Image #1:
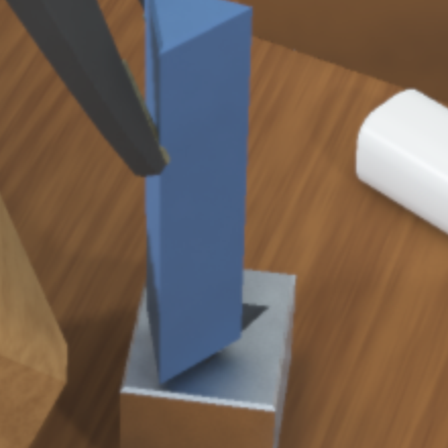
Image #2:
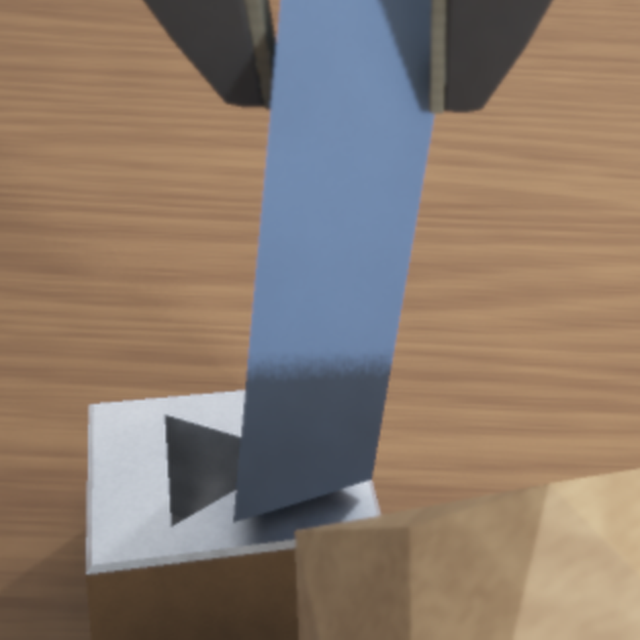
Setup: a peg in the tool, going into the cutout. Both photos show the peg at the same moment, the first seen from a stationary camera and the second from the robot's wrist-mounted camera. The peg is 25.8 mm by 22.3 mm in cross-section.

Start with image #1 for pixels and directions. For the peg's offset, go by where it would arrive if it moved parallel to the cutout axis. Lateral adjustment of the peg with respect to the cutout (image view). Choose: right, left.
Right
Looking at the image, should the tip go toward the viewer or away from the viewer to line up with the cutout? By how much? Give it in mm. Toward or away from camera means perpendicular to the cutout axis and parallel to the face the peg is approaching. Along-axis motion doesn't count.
away, 11.6 mm
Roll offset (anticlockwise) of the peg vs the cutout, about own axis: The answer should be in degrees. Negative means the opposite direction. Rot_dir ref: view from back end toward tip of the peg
-14
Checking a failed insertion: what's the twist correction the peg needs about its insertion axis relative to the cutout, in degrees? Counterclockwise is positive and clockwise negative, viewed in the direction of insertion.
14°
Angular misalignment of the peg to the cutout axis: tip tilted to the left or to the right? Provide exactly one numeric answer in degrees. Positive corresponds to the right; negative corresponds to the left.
1
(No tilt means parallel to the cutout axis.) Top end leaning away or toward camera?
toward
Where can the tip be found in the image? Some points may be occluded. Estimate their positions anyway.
[182, 346]
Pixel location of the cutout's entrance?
[214, 321]
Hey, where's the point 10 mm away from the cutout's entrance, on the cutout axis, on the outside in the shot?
[215, 293]
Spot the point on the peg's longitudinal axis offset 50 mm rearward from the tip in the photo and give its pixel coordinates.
[183, 206]
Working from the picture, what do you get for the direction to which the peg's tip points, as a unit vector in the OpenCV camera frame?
[0.06, 0.74, 0.67]
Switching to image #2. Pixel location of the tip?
[287, 474]
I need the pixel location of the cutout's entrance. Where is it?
[212, 463]
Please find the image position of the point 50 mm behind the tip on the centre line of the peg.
[315, 239]
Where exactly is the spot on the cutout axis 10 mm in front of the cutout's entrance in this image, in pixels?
[212, 421]
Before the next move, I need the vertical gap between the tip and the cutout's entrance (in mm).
2.2 mm
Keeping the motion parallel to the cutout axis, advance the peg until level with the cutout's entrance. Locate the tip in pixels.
[286, 483]
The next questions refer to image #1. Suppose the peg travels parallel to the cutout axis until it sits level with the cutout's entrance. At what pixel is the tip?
[182, 352]
